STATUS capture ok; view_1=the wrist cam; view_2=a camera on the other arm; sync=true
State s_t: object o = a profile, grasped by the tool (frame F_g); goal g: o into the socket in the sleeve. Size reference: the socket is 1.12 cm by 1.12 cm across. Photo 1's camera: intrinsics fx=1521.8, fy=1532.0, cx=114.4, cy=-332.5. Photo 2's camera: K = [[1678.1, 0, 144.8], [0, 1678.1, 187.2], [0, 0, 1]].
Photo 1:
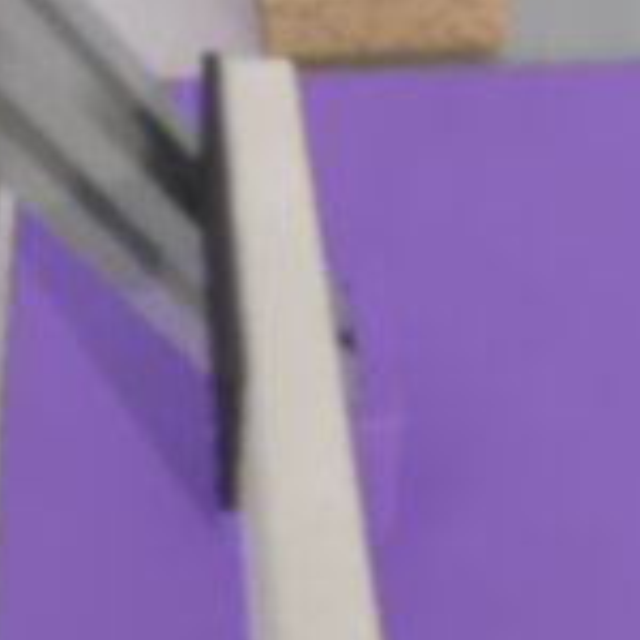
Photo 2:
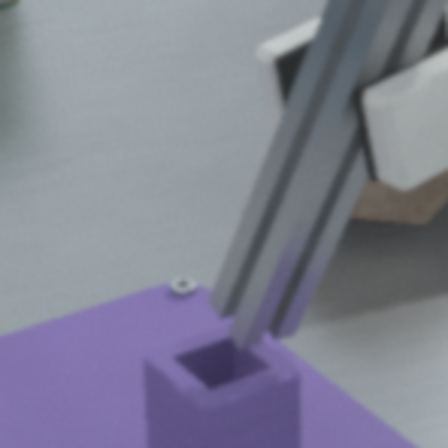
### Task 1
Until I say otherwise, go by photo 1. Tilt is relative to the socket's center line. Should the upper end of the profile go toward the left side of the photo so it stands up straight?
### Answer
No

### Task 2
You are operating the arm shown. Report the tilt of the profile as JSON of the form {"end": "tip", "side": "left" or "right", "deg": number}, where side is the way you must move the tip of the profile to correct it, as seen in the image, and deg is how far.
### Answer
{"end": "tip", "side": "left", "deg": 22}

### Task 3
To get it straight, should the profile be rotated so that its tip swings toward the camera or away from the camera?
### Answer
Toward the camera

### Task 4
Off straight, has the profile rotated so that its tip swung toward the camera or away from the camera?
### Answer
Away from the camera

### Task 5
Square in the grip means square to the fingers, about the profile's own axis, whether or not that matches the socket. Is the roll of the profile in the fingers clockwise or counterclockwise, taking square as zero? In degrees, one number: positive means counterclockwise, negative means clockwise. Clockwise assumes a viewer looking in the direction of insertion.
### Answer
1

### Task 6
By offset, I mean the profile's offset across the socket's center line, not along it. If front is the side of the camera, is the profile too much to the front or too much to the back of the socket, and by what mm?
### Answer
Too much to the front, 5 mm.

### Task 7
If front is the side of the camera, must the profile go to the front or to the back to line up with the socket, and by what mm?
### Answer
To the back, 5 mm.
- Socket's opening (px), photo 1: (298, 335)
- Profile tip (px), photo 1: (303, 356)
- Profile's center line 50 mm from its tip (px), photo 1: (56, 103)
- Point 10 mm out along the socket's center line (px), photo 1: (298, 279)
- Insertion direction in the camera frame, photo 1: [0.07, 0.80, 0.60]
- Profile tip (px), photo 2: (250, 318)
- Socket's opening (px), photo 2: (221, 362)
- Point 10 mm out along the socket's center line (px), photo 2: (220, 305)
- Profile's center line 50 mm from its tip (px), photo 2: (357, 70)
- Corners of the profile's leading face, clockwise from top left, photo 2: (207, 301), (261, 288), (294, 336), (240, 350)
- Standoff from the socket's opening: 6 mm
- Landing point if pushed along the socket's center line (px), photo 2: (251, 351)
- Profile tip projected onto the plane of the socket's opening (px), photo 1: (303, 388)

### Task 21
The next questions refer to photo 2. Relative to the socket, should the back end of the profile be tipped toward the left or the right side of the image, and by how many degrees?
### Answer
Toward the left side, 17 degrees

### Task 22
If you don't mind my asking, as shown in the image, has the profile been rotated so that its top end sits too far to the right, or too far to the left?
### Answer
Its top end sits 17° too far to the right.
